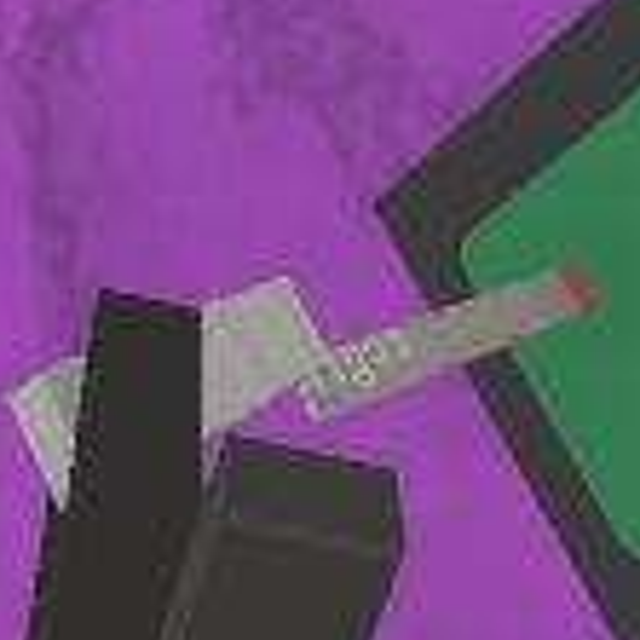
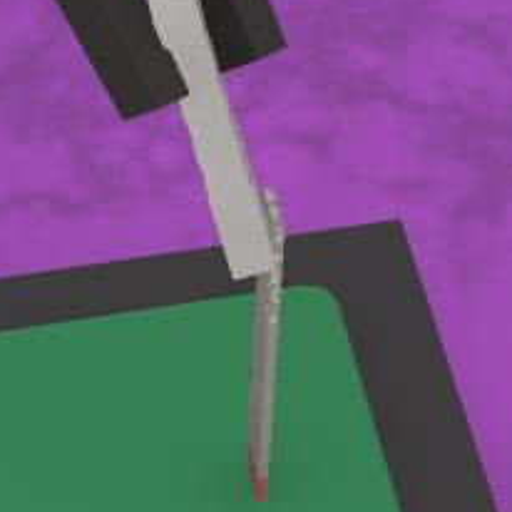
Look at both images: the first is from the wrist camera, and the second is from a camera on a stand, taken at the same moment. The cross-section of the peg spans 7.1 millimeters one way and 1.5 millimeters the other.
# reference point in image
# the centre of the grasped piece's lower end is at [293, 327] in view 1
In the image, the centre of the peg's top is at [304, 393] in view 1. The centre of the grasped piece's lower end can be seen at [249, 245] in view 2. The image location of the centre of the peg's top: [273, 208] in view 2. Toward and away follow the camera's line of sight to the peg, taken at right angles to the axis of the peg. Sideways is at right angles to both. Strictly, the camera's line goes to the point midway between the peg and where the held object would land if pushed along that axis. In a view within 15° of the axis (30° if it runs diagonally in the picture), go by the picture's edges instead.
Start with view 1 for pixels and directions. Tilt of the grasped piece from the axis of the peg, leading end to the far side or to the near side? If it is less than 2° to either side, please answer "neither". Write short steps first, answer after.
If it were straight, the grasped piece would be seen about 46° from end-on
It's seen about 32° from end-on
Its tail end leans 46 - 32 = 14° to the near side, so its leading end points to the far side
=> far side
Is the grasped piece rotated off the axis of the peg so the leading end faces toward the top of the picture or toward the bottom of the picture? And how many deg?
4° up
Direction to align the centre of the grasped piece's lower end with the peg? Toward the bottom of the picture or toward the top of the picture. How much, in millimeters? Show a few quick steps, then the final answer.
Leading end at [293, 327], peg at [304, 393]
Gap along the axis ≈ 1.3 mm
Pushed straight on, it lands at [300, 325]
Its miss has a component of 65.6 px toward the top of the picture
Scale that way ≈ 8.79 px/mm
Offset = 65.6 / 8.79 = 7.5 mm
=> 7.5 mm down
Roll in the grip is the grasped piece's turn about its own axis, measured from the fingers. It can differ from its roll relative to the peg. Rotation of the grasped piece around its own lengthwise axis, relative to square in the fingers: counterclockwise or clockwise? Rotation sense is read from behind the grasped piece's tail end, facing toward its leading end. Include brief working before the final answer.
Across its leading end, its midline runs from [269, 285] to [317, 370]
Square in the fingers, that would run from [256, 302] to [330, 353]
So it's rolled about 29° clockwise
=> clockwise
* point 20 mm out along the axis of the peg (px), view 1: [182, 439]
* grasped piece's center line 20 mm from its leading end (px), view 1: [204, 369]
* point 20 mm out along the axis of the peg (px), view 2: [279, 103]
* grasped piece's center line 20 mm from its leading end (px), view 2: [214, 133]
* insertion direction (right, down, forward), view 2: [-0.09, 0.70, 0.71]
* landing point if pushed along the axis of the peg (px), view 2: [248, 251]
